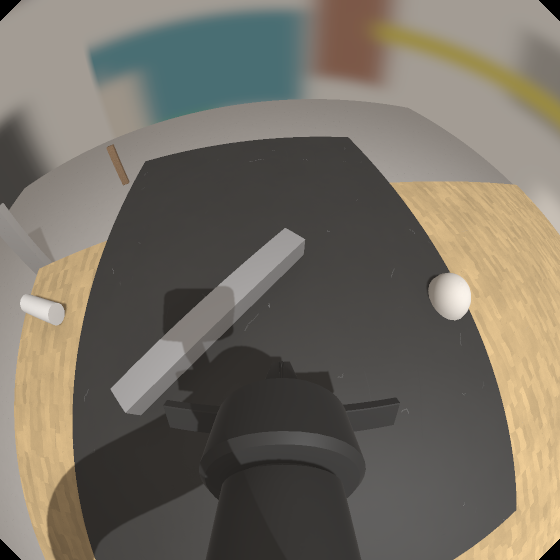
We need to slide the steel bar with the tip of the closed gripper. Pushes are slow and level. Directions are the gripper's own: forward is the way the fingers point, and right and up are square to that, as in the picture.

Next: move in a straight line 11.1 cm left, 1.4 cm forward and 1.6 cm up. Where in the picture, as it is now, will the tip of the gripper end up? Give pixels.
(146, 331)

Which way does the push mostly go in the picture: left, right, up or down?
left

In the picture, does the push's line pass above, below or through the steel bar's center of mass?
Below it

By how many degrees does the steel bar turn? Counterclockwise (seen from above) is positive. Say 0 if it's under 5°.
-22
